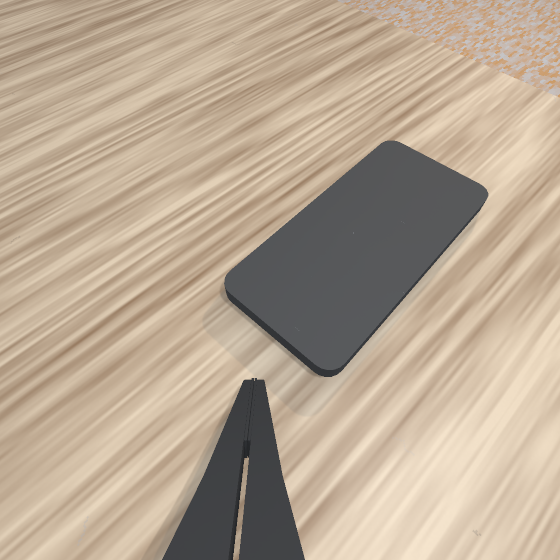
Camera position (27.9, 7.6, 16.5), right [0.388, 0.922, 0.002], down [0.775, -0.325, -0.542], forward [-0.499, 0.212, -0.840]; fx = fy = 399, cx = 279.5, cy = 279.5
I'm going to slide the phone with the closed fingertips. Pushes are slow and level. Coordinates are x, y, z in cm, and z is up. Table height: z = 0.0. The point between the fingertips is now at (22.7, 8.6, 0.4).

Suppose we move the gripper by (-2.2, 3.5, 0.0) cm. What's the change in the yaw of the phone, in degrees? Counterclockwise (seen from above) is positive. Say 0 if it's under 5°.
0

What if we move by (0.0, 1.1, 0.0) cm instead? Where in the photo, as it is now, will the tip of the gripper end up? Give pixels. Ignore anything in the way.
(279, 375)

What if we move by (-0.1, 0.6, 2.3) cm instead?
(266, 356)
